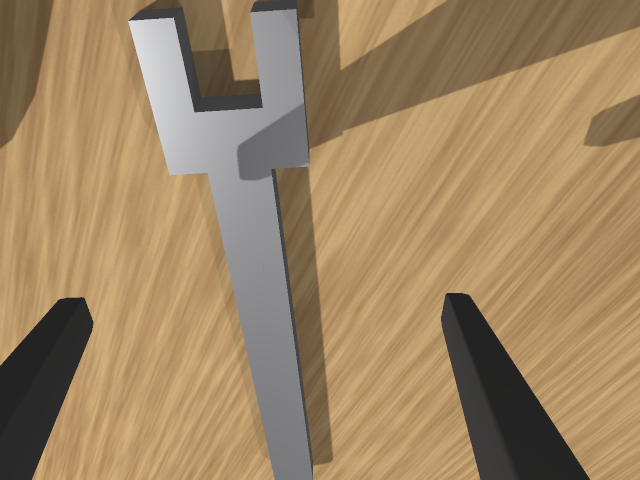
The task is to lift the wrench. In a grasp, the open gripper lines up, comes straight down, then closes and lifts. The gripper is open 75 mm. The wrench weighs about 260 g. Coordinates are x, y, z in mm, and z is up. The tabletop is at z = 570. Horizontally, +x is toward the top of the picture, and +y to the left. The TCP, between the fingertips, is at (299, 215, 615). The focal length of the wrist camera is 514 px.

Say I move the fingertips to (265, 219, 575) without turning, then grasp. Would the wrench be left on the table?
No.

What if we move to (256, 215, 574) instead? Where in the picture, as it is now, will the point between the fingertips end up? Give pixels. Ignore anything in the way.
(285, 316)

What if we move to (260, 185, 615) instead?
(392, 417)

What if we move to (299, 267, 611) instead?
(30, 299)

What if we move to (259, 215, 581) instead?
(282, 326)
